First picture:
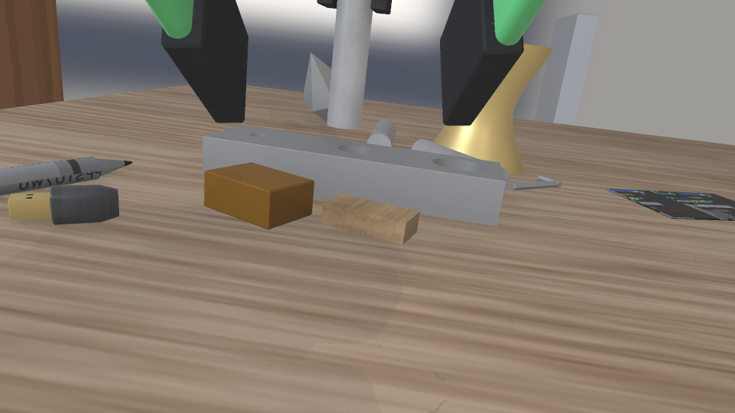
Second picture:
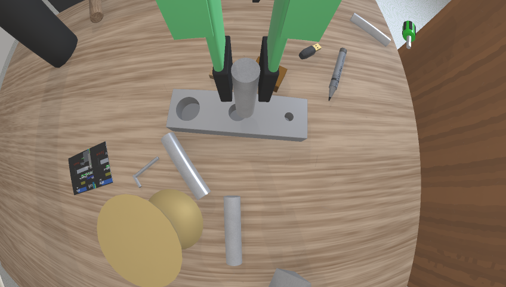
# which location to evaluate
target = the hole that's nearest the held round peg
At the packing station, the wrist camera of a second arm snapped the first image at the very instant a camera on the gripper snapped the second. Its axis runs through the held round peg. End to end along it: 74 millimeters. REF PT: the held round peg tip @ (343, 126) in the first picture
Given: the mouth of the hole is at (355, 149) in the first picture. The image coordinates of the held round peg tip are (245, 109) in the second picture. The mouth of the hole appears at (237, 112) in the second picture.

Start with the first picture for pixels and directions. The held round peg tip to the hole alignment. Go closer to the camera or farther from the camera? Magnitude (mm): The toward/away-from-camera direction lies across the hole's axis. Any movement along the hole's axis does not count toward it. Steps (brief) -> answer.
The first picture: tip at (343, 126), hole at (355, 149)
The second picture: tip at (245, 109), hole at (237, 112)
Let g be the gap along the axis, d the offset away from the first picture's camera, and s the offset to the right in the first picture
s ≈ -7.1 mm
In the first picture it looks 10.9 mm out along the axis: 0.98 g + 0.2 d = 10.9
In the second picture it looks 1.7 mm out along the axis: 0.3 g - 0.95 d - 0.01 s = 1.7
Solving: g = 10.8 mm, d = 1.7 mm
Answer: Closer, 1.7 mm
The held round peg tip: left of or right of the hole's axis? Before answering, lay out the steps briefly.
Tip at (343, 126), hole at (355, 149)
Gap along the axis ≈ 10.8 mm
Pushed straight in, it lands at (341, 147)
Its miss has a component of 14.1 px left
Scale that way ≈ 1.98 px/mm
Offset = 14.1 / 1.98 = 7.1 mm
Answer: Left
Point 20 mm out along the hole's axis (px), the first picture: (359, 109)
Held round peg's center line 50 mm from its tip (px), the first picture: (353, 20)
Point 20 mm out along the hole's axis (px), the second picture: (236, 105)
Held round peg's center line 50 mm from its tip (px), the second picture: (245, 87)
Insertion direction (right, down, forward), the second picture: [-0.05, 0.19, 0.98]
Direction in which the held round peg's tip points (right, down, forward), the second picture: [-0.05, 0.19, 0.98]
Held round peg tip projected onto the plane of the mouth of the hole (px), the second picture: (245, 112)
